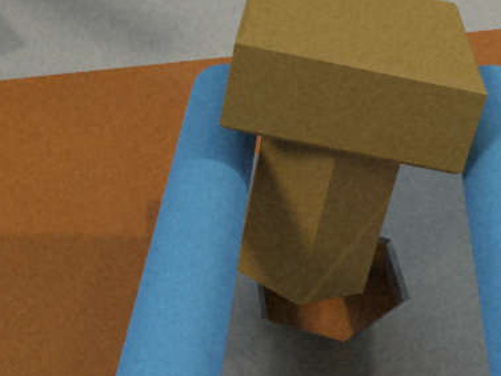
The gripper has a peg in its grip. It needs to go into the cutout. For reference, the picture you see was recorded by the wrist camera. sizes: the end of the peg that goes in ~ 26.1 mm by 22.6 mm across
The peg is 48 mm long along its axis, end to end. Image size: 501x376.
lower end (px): (300, 262)
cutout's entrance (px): (329, 277)
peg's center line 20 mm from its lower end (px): (323, 168)
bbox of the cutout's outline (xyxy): [259, 226, 401, 334]
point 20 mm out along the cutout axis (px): (328, 195)
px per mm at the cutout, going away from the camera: 4.0
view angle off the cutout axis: 44°
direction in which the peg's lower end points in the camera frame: [-0.21, 0.88, 0.42]
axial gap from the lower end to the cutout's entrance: 5 mm
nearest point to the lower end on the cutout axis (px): (329, 256)
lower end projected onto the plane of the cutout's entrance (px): (301, 282)
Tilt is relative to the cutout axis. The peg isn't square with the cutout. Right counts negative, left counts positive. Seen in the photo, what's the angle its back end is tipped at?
-13°
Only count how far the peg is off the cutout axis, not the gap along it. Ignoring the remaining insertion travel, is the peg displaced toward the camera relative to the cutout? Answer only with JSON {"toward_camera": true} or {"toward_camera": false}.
{"toward_camera": true}
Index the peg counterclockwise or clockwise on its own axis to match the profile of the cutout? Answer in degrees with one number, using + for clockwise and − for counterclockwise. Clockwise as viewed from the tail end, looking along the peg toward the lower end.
-11
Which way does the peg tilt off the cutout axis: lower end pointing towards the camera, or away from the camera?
towards
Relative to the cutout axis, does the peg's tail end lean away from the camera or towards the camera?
away
